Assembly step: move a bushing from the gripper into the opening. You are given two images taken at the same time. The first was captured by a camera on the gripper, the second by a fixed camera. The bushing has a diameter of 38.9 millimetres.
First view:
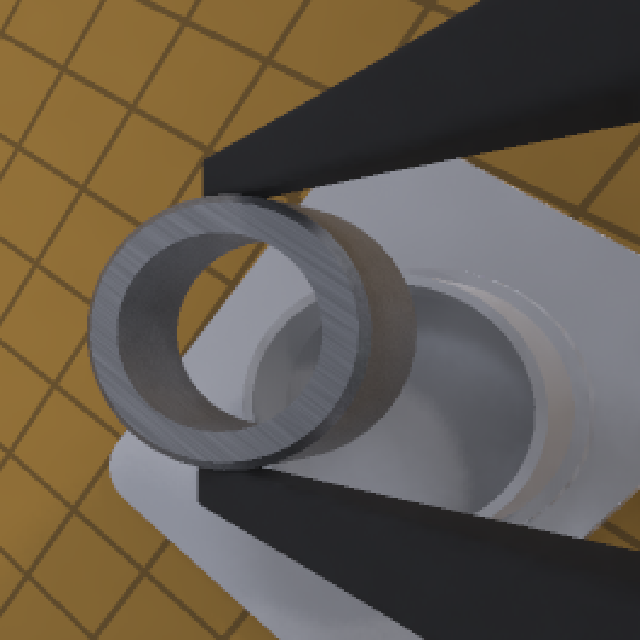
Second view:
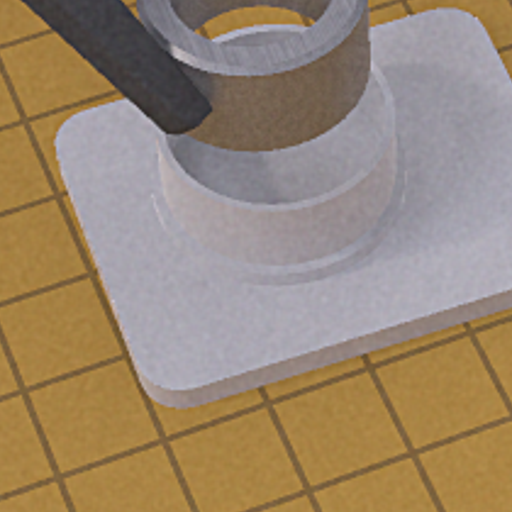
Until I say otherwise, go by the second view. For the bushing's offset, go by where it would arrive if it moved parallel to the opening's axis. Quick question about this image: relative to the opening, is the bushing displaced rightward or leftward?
It's displaced leftward.
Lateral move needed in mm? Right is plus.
2.2 mm
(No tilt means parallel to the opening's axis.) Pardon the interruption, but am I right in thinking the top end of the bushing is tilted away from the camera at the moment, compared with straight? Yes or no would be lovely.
Yes
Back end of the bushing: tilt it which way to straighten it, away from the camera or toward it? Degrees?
Toward the camera, 2°
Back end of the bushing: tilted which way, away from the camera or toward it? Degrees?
Away from the camera, 2°
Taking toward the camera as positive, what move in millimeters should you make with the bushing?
-12.9 mm
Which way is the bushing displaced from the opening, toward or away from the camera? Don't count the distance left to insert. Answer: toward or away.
toward
